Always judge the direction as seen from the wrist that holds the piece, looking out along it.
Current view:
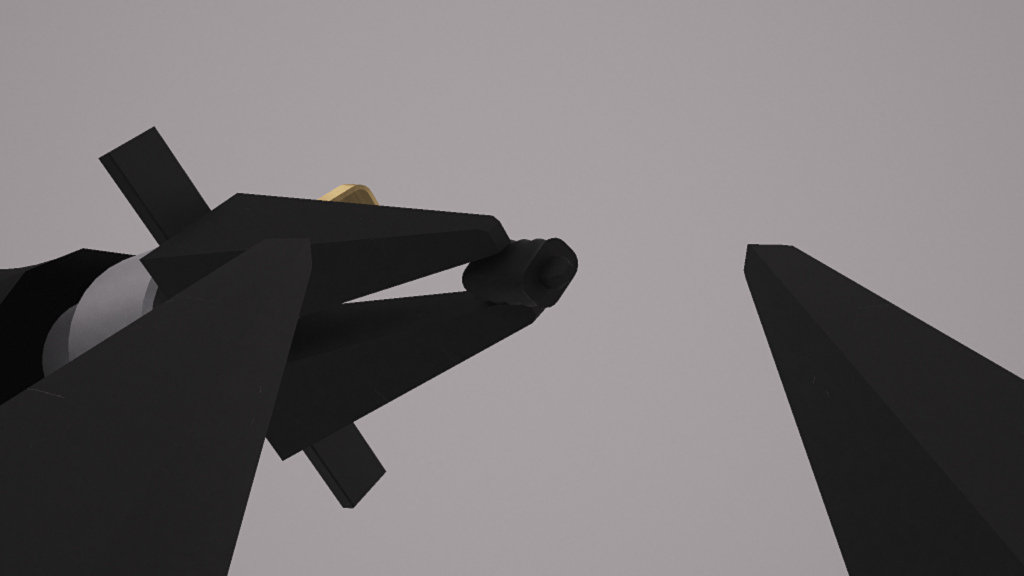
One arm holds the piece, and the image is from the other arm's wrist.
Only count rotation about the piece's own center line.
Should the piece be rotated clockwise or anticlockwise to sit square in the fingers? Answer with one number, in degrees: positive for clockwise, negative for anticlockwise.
-17
